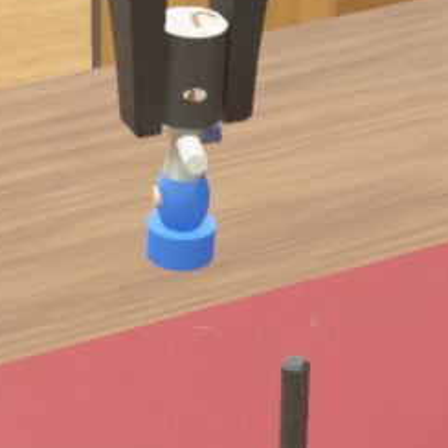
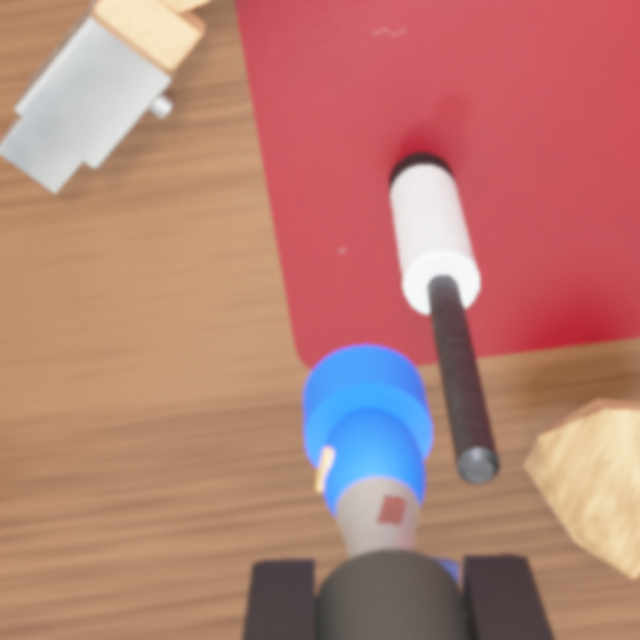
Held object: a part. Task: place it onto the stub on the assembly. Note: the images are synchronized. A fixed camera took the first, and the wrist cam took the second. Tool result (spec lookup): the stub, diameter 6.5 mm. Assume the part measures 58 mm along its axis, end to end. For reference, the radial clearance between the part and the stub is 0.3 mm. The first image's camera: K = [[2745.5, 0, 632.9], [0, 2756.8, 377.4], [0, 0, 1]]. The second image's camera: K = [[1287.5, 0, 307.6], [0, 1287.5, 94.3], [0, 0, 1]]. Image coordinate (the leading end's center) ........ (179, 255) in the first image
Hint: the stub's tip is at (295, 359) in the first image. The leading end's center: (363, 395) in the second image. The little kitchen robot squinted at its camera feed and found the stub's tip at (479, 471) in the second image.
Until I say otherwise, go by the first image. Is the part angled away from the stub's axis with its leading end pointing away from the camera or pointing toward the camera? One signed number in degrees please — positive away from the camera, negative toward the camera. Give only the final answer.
1
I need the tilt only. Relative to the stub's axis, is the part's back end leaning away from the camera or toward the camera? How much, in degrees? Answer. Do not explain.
toward, 1 degree
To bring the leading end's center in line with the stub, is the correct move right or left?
right
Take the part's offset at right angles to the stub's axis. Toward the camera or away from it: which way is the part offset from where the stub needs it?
Away
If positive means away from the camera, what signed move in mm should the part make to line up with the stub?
-15.9 mm
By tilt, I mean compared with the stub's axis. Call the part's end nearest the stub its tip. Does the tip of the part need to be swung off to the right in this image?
Yes.
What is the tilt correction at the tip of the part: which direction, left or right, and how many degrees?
Right, 2°
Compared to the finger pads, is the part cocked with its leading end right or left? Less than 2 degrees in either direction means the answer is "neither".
neither
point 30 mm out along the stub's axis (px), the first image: (300, 242)
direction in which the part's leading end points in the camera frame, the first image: [-0.13, 0.85, 0.51]
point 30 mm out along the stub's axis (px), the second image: (509, 623)
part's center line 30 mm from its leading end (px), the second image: (383, 566)
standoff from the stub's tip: 17.4 mm
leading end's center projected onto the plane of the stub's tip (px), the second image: (358, 323)
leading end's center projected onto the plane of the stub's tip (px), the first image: (179, 321)
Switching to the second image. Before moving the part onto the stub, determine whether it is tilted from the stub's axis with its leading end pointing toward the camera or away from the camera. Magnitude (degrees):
toward, 2 degrees
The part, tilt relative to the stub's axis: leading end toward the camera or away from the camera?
toward
